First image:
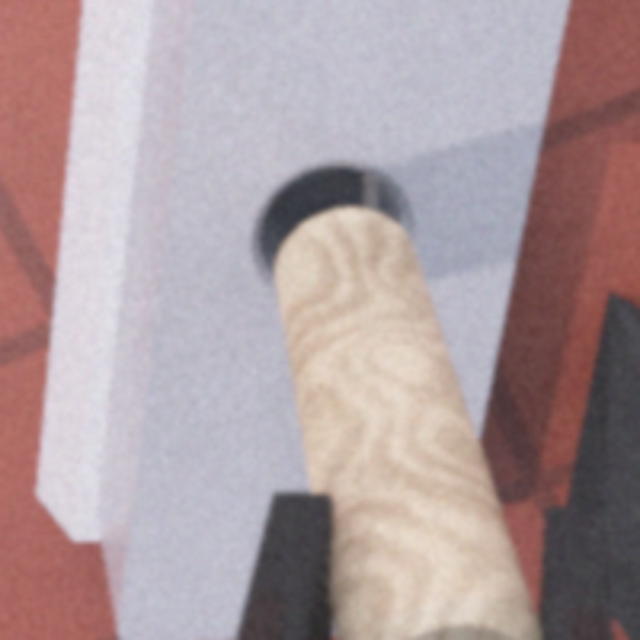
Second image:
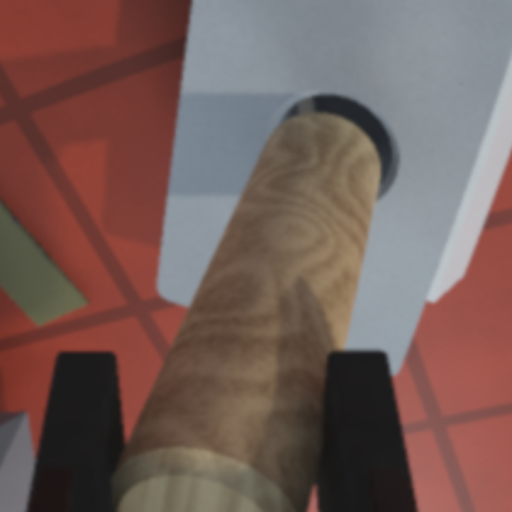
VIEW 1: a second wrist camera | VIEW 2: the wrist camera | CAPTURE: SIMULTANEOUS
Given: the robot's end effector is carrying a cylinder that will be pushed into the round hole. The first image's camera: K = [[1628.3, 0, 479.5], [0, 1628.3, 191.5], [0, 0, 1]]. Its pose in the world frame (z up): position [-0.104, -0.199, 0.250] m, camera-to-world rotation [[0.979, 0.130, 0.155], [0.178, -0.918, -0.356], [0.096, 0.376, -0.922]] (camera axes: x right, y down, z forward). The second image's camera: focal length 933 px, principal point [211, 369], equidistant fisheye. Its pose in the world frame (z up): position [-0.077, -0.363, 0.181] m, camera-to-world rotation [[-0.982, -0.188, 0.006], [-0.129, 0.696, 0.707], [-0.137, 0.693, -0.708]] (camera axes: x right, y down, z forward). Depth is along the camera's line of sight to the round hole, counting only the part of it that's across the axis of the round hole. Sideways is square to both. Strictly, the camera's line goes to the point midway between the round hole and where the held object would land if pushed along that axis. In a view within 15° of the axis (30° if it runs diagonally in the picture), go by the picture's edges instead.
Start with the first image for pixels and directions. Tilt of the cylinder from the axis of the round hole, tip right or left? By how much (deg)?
right, 7°
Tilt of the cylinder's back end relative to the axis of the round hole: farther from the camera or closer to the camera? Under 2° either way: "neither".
neither
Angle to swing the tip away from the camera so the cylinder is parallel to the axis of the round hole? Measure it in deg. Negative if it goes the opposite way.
0
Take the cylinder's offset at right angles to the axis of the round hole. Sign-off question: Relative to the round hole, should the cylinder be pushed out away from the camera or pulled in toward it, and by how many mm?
In toward the camera, 1.1 mm
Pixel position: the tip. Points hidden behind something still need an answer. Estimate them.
[345, 265]
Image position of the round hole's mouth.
[334, 237]
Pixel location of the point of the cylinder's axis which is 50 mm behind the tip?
[404, 502]
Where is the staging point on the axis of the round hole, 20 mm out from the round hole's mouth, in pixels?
[370, 305]
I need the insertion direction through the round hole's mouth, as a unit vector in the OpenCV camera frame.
[-0.31, -0.40, 0.87]
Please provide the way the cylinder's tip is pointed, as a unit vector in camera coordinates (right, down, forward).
[-0.20, -0.46, 0.87]
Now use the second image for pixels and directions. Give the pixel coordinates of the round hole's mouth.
[331, 152]
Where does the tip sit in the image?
[321, 163]
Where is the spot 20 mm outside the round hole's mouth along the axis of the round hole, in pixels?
[297, 214]
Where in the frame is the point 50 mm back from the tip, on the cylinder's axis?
[257, 356]
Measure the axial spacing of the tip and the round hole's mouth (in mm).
6.2 mm
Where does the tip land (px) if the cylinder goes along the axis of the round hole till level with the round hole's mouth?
[331, 145]
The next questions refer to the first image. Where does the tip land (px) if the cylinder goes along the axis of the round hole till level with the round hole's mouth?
[334, 245]
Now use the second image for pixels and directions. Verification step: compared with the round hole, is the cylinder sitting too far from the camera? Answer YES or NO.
NO
